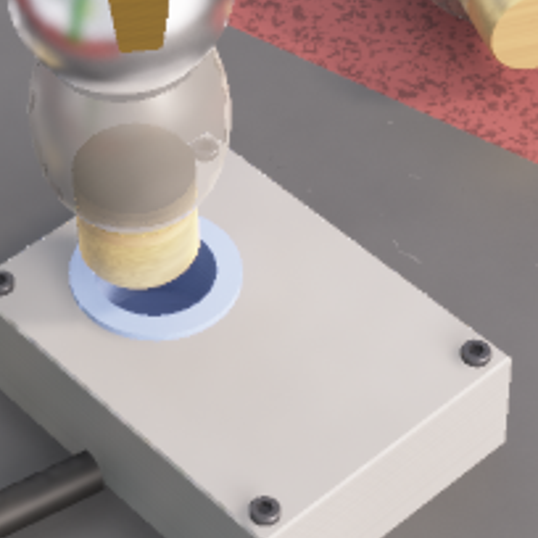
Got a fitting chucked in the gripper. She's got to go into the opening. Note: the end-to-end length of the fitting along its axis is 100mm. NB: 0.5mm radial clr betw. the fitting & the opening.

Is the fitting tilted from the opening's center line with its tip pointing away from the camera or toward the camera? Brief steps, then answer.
Tip at (139, 244)
50 mm back along its center line: (127, 90)
If it were straight, that would be at (131, 83)
The difference has a component of 6.4 px toward the camera
At about 3.17 px/mm, that's 6.4 / 3.17 = 2.0 mm
Its upper end leans asin(2.0 / 50) = 2° that way, so its tip points away from the camera
Answer: away

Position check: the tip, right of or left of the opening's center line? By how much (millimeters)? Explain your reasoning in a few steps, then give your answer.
Tip at (139, 244), opening at (155, 269)
Gap along the axis ≈ 8.7 mm
Pushed straight in, it lands at (140, 271)
Its miss has a component of 14.9 px left
Scale that way ≈ 4.36 px/mm
Offset = 14.9 / 4.36 = 3.4 mm
Answer: left, 3.4 mm

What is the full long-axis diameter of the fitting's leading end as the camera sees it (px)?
114 px

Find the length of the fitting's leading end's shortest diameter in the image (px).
86 px

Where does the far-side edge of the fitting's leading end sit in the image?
(137, 202)

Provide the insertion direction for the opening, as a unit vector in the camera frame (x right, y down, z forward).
[0.07, 0.77, 0.63]
